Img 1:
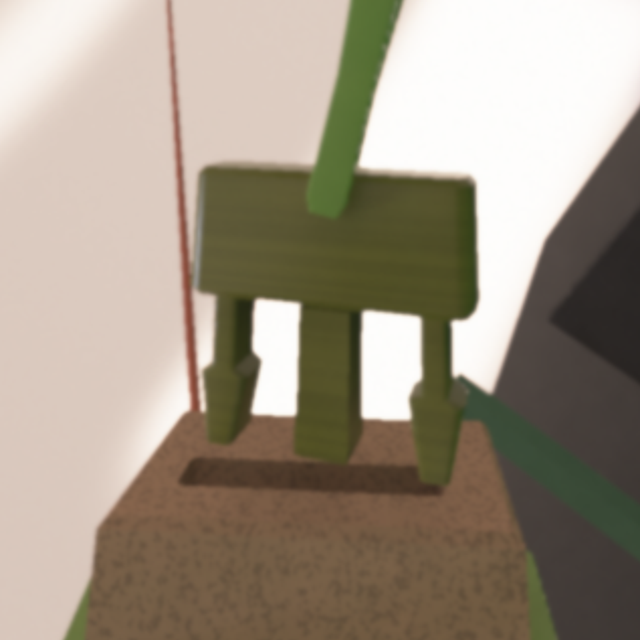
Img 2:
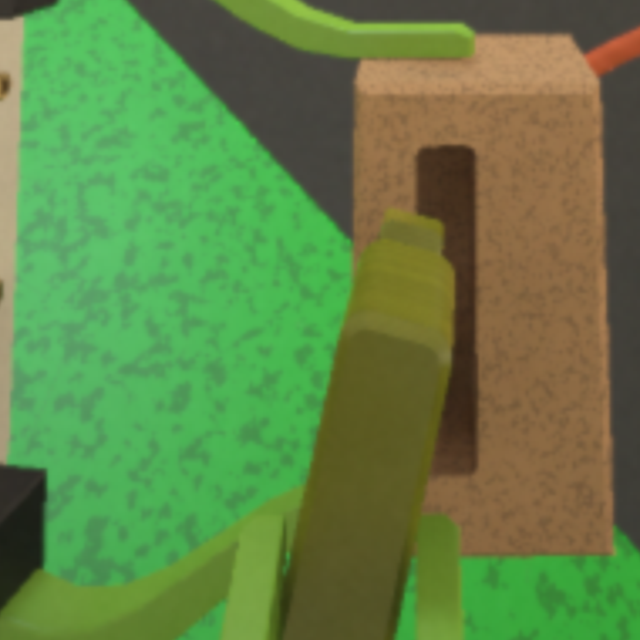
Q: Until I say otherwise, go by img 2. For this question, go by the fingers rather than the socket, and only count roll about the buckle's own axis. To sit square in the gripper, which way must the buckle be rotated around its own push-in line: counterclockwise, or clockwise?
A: It must be rotated counterclockwise, by 13 degrees.

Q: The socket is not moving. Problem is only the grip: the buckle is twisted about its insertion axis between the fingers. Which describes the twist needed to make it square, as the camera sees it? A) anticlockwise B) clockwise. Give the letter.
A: A

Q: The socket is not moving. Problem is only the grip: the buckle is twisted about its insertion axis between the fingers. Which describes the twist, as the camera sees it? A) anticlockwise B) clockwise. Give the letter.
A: B

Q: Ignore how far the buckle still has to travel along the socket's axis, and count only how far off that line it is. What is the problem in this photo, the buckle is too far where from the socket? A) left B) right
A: A

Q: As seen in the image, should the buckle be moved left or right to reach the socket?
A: Right

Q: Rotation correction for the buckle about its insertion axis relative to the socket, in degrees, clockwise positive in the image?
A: -13

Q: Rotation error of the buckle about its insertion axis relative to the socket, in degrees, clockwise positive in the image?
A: +13

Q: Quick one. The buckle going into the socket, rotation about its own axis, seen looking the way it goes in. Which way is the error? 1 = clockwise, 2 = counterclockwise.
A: 1

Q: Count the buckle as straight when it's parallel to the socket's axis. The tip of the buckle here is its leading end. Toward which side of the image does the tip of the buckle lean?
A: Right

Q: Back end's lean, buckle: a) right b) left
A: b

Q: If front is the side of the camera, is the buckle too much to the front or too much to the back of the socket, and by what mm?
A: Too much to the back, 3.1 mm.

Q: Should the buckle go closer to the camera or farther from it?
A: Closer

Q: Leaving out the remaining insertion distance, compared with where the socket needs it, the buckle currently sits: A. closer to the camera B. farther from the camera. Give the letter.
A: B
